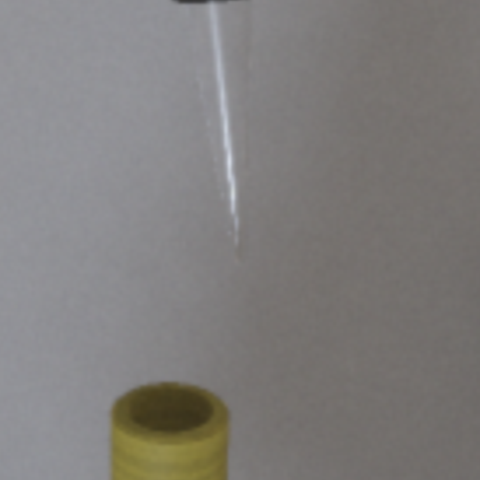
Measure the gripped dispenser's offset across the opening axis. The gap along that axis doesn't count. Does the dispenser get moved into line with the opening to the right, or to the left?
left
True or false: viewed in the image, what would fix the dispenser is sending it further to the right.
False
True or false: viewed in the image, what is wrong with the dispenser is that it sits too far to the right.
True
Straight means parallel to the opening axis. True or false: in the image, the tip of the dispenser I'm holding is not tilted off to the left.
True
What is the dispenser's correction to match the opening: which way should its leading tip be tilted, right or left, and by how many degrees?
Left, 6.8 degrees
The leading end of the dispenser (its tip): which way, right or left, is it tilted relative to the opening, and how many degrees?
Right, 6.8°
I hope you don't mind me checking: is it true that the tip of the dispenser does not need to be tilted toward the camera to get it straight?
Yes
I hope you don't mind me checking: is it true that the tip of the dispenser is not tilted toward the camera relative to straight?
No
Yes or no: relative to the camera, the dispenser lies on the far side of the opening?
Yes
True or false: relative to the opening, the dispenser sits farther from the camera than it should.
True
